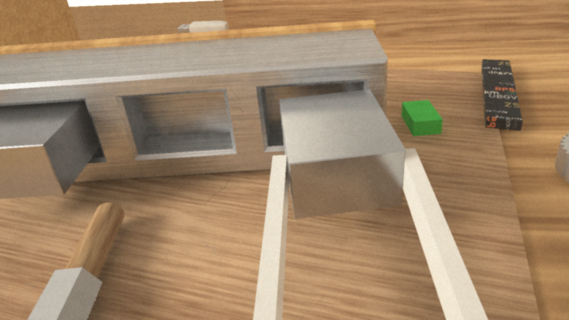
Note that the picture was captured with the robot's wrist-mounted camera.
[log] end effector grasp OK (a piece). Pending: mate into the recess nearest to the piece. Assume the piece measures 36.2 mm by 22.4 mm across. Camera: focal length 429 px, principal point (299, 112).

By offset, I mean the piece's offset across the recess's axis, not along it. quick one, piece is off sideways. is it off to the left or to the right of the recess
to the right
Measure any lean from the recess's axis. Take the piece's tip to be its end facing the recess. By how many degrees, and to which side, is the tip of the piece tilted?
5° to the left
